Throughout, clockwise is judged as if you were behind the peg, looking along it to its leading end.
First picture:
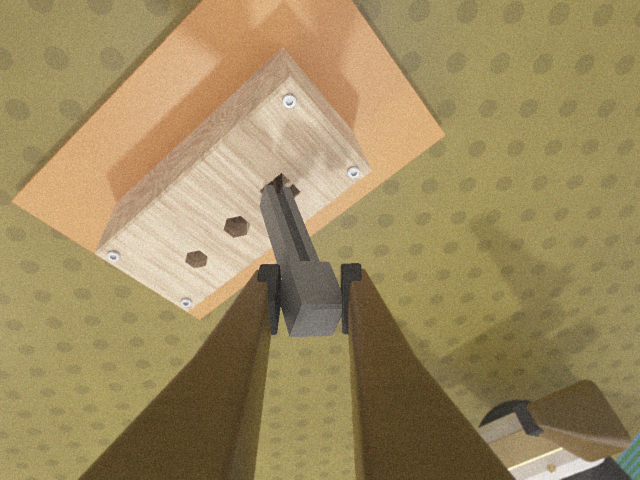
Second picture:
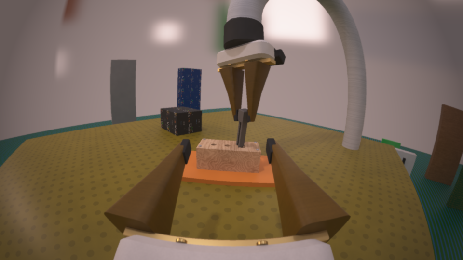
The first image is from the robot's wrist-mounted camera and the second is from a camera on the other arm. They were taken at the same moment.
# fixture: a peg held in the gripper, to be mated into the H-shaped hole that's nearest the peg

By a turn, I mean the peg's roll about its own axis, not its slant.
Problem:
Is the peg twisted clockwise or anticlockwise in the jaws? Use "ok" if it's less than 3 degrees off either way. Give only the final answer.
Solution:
Clockwise
